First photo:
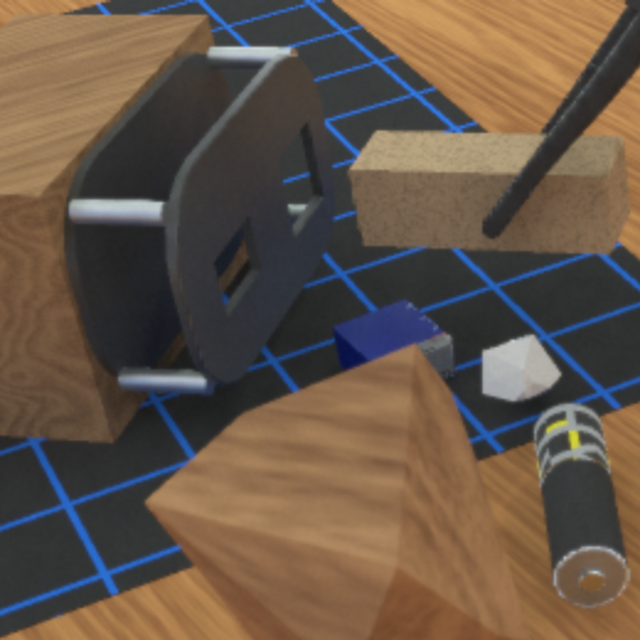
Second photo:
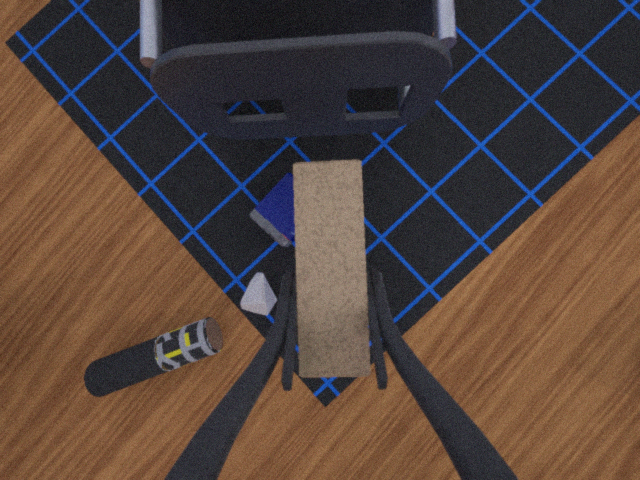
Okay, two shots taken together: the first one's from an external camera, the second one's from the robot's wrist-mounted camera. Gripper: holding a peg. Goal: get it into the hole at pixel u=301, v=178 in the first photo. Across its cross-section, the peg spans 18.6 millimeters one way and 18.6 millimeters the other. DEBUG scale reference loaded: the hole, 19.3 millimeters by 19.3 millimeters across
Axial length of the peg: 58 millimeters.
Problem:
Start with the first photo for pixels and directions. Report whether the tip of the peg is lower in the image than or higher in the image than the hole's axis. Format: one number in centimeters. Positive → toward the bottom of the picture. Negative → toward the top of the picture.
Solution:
0.17
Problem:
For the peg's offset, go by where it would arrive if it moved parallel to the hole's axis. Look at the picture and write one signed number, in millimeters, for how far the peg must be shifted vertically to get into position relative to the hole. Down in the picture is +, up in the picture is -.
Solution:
-1.7 mm
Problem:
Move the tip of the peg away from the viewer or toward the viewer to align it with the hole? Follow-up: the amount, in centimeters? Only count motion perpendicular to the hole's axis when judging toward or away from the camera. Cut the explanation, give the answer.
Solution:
1.79 cm away
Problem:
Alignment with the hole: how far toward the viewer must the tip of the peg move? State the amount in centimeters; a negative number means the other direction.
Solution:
-1.79
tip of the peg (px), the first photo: [366, 187]
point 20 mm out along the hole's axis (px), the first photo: [382, 180]
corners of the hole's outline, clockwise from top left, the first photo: [308, 122], [323, 196], [295, 235], [279, 159]
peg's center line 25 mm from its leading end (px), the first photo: [473, 191]
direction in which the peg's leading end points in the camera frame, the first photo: [-0.97, -0.07, 0.22]
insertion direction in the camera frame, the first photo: [-0.97, -0.07, 0.22]
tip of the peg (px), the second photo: [327, 169]
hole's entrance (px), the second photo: [376, 104]
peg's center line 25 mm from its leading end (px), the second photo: [330, 252]
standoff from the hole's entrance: 2.29 cm
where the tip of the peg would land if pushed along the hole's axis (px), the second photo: [324, 96]
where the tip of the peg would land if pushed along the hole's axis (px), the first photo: [271, 185]
